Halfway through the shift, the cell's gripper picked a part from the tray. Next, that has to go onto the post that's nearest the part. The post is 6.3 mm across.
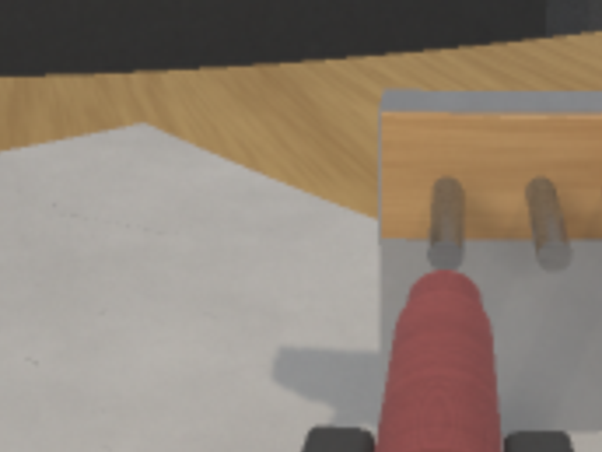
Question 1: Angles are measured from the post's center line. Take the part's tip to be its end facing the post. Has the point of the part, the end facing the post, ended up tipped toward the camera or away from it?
Away from it
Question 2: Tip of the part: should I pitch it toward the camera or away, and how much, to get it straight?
Toward, 7°
